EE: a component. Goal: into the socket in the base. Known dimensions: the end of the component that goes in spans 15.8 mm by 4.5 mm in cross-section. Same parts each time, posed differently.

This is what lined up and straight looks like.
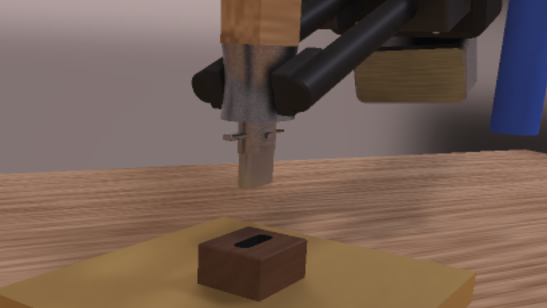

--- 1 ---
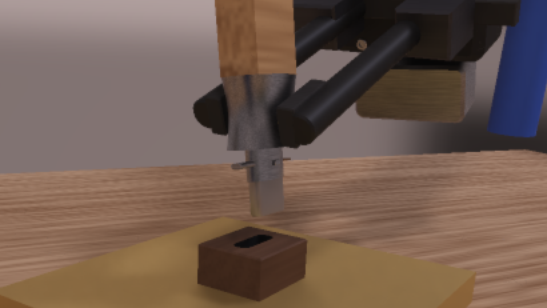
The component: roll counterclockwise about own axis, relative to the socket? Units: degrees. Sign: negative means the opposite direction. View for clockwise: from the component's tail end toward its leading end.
0
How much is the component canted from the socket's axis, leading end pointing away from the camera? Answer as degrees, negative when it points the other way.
-6
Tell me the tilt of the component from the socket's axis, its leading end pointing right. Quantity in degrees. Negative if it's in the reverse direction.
6

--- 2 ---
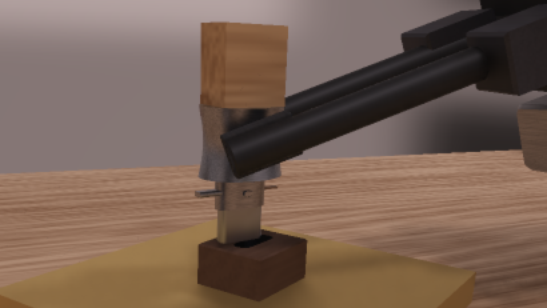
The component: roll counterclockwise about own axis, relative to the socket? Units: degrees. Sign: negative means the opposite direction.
-21
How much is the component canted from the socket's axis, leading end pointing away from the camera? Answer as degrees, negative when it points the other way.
0
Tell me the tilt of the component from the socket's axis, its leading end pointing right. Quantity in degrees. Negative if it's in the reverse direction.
0

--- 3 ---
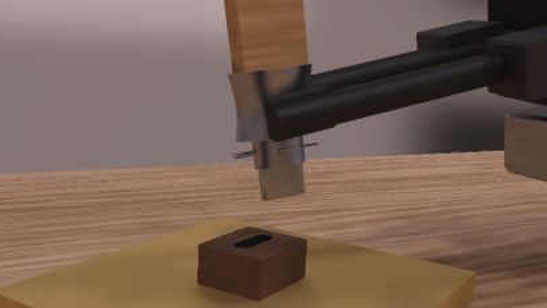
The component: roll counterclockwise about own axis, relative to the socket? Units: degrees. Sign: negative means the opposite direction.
-38
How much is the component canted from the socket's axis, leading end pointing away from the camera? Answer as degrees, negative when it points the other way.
0
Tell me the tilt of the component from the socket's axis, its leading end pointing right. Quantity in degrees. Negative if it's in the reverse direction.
9

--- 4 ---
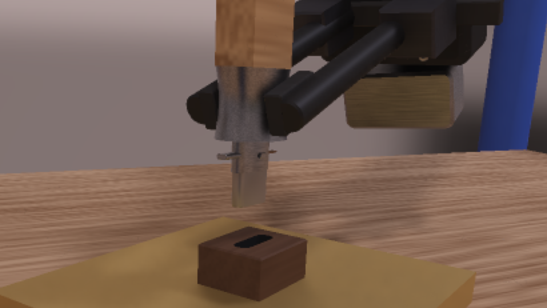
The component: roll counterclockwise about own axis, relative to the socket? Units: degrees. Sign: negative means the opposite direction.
1
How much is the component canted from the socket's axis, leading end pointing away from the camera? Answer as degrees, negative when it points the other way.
-3
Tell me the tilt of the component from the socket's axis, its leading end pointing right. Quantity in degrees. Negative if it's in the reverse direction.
0

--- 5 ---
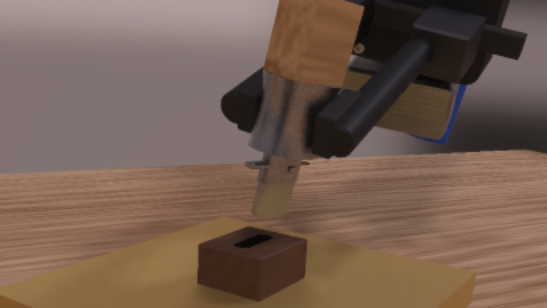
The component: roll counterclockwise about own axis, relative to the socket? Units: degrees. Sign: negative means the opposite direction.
-6
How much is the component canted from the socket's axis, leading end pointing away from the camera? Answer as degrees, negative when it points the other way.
3
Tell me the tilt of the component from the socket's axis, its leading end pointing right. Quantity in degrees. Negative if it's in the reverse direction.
-11

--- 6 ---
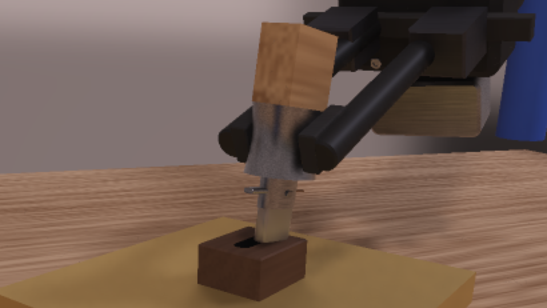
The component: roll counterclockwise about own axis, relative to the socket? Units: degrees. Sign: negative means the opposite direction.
-3
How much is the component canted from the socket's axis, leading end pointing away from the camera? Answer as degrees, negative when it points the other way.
-6
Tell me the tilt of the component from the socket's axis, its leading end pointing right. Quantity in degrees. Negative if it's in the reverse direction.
-5

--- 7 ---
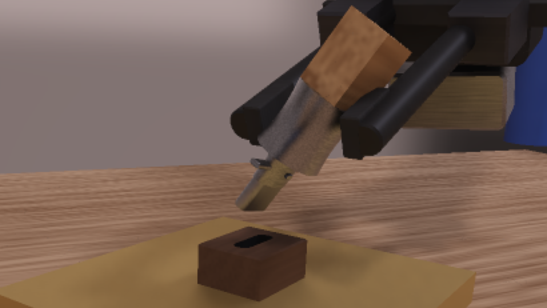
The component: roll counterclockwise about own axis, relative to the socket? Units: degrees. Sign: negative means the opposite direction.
0
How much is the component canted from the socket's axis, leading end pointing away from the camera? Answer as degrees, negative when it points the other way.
9
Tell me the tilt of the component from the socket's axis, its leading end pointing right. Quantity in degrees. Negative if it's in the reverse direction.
-33
